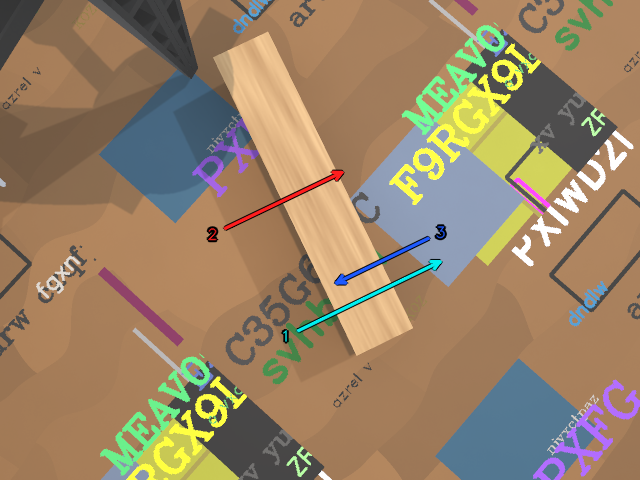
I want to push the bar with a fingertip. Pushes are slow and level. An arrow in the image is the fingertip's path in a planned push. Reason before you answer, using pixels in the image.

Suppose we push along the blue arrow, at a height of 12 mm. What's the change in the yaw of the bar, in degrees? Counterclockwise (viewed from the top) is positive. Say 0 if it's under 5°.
Center of mass: (312, 194)
Path: (428, 238) to (336, 282)
Looking along the push, its line passes 51 mm left of the center of mass.
Pushing on the left turns it clockwise.
Answer: -18
